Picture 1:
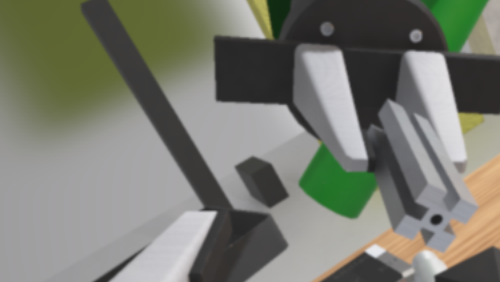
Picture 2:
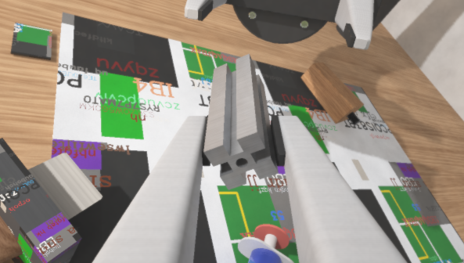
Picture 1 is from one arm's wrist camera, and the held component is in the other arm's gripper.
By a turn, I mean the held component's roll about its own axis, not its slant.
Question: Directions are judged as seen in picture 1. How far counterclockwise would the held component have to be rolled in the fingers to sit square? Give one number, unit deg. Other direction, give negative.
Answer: +24.8

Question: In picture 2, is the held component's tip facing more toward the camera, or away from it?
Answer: Away

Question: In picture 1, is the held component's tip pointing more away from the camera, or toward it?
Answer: Toward

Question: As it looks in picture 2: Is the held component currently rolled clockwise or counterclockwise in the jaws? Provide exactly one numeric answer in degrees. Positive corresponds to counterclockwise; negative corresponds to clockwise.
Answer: +24.8
